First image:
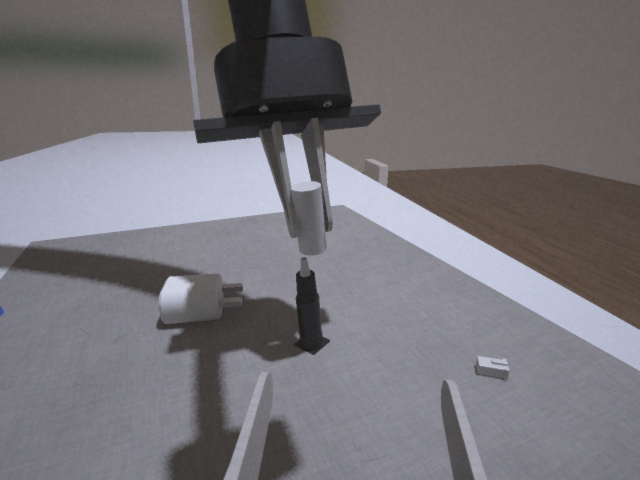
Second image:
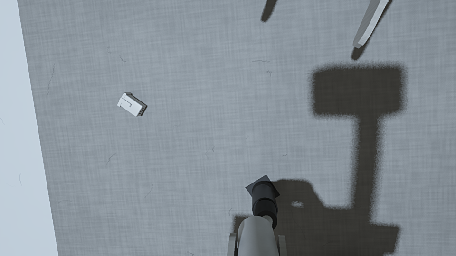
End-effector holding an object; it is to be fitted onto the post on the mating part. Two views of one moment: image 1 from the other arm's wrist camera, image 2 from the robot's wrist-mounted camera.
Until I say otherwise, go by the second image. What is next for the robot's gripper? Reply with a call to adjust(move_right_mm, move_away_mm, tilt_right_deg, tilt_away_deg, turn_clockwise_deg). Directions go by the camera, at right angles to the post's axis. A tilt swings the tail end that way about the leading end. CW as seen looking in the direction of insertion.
adjust(5.6, 1.4, -2, 0, 0)
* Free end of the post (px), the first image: (303, 258)
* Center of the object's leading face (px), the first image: (313, 249)
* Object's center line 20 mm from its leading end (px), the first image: (309, 217)
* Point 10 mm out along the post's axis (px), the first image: (302, 243)
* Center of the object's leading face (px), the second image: (255, 232)
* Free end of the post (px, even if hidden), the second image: (267, 229)
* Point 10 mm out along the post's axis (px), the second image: (268, 239)
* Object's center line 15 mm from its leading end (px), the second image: (257, 248)
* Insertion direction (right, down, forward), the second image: [0.08, -0.07, 0.99]
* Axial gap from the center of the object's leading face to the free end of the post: 5.5 mm
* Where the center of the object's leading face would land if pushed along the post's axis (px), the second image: (255, 227)
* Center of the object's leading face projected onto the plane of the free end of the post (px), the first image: (313, 257)
